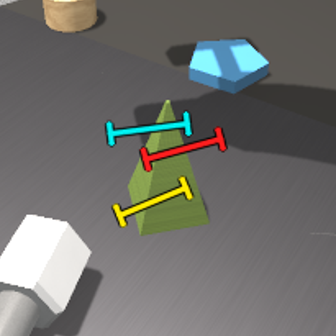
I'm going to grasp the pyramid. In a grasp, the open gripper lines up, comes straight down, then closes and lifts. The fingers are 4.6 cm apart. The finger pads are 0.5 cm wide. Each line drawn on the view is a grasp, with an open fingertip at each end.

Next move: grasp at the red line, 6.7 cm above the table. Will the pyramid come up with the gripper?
No.
